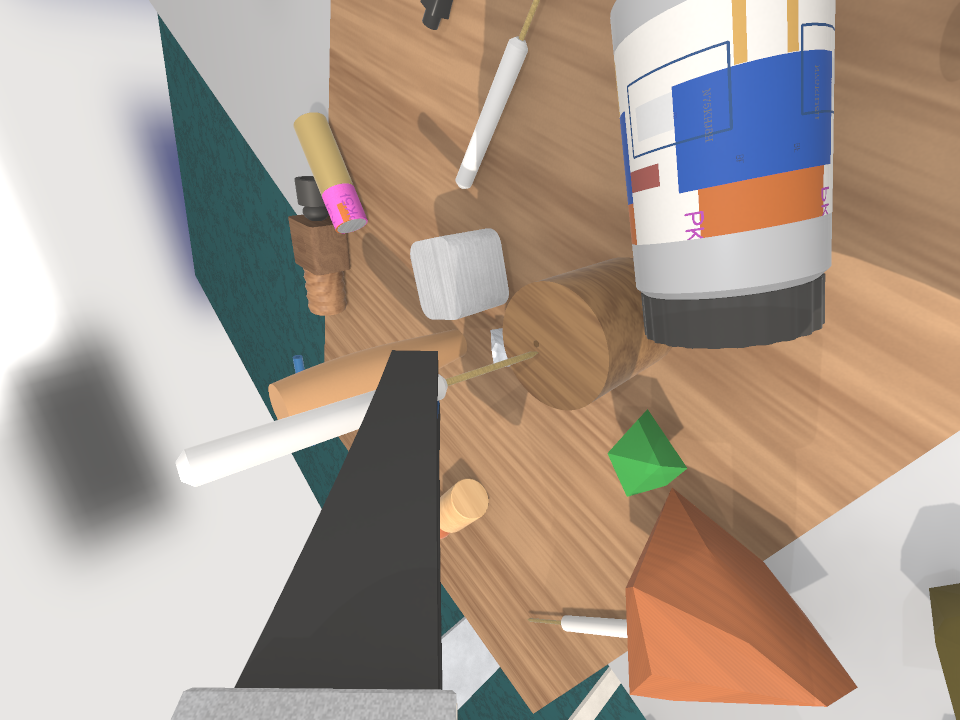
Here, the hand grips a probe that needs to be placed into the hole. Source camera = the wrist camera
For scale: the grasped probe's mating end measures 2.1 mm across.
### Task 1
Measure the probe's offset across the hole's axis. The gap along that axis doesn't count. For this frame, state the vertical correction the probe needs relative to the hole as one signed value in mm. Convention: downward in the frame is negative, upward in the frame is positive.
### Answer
+2.8 mm
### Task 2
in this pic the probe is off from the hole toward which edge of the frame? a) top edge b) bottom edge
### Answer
b
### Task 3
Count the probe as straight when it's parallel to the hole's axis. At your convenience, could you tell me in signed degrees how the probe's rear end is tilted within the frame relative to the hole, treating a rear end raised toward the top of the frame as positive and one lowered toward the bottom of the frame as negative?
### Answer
+4°
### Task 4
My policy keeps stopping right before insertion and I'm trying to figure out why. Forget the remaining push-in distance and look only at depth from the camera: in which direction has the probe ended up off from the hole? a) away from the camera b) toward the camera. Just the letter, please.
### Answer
b
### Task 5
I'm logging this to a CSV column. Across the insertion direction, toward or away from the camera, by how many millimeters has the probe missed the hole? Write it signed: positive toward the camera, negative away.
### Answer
1.0
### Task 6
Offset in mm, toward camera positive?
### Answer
1.0 mm
